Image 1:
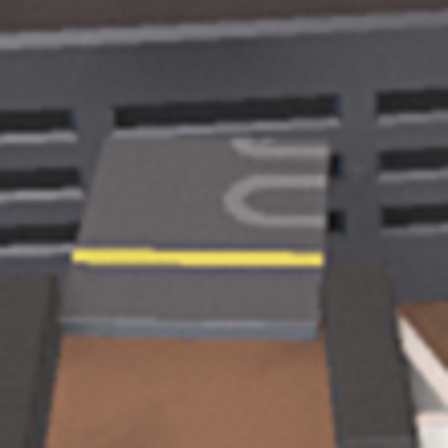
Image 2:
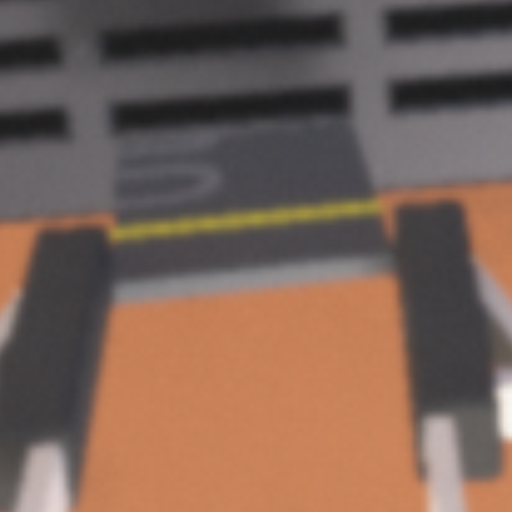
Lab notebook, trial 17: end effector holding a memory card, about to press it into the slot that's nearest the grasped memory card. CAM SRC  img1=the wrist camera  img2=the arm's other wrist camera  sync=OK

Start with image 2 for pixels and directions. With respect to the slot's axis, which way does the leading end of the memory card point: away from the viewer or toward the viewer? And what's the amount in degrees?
0.0 degrees

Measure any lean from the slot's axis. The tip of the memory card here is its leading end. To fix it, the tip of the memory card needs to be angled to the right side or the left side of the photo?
It needs to be angled to the right side.

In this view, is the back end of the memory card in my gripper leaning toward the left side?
No

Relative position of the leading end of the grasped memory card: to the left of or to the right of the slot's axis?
right

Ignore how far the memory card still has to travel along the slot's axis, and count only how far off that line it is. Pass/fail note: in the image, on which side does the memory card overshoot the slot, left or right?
Right
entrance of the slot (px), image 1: [225, 116]
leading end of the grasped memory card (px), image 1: [216, 145]
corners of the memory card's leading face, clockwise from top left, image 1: [105, 135], [328, 137], [328, 154], [107, 151]
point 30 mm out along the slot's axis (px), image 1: [228, 282]
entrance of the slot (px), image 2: [229, 110]
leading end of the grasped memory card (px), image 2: [236, 141]
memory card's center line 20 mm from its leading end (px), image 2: [247, 221]
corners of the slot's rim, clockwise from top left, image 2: [110, 106], [345, 87], [348, 114], [113, 133]
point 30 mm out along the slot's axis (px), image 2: [214, 224]
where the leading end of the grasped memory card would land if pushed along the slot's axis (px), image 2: [238, 117]
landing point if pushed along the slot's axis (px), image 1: [216, 110]

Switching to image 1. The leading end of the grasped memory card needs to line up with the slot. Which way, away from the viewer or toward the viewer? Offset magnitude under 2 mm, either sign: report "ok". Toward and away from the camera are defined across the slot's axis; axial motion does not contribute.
ok

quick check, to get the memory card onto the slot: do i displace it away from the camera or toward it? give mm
away from the camera, 0.8 mm
